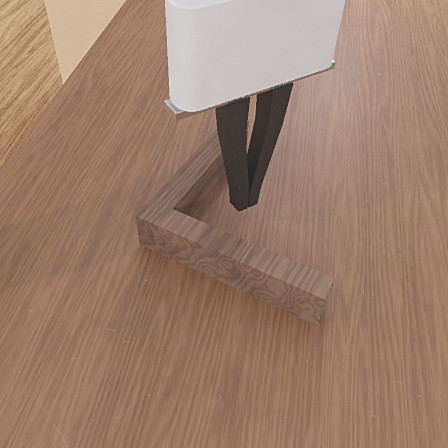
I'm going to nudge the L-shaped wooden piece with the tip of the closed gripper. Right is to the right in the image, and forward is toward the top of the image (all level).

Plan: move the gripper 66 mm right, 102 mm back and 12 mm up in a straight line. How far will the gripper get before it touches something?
About 69 mm
